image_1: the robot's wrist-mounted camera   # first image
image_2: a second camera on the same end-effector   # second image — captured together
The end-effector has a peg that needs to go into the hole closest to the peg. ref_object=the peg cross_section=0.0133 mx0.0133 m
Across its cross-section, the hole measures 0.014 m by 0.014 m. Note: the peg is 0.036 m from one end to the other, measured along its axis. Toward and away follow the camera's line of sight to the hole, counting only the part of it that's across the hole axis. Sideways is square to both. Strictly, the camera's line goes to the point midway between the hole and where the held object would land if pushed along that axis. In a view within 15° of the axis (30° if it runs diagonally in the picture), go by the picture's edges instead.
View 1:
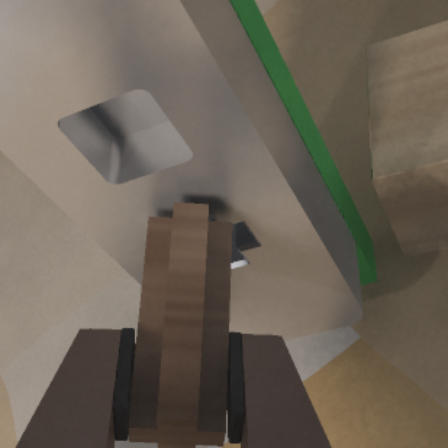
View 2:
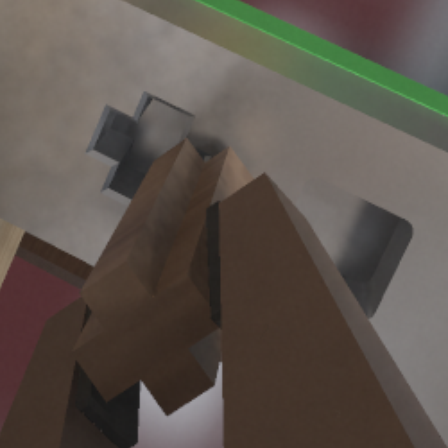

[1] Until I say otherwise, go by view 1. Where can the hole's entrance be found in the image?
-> [212, 245]
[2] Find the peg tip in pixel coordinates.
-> [190, 229]
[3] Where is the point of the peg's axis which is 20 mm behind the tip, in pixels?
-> [183, 336]
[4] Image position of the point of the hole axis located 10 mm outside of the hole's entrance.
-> [212, 293]
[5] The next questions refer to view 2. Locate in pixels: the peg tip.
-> [201, 191]
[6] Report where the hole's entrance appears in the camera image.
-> [147, 154]
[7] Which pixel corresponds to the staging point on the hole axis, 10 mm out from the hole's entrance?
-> [129, 183]
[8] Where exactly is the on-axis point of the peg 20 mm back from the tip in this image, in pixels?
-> [175, 260]
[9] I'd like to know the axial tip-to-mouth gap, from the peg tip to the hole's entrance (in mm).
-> 3
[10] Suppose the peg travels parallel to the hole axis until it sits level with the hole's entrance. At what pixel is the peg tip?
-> [204, 183]
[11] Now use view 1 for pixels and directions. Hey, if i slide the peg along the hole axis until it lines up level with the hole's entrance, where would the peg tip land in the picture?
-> [190, 217]
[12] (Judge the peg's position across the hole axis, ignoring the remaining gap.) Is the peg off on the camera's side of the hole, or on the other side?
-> the camera's side
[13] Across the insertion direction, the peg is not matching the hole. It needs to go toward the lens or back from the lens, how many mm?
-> Back from the lens, 7 mm.
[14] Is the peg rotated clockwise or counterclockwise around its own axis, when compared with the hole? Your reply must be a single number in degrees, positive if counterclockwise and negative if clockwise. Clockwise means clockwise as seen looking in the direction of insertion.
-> -29.5
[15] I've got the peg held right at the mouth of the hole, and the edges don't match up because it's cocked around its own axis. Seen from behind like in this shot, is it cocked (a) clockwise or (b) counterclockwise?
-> a
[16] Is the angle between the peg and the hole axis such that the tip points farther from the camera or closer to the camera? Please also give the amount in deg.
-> 0.6 degrees closer
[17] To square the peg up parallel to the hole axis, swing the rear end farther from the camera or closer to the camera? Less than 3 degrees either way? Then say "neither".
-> neither
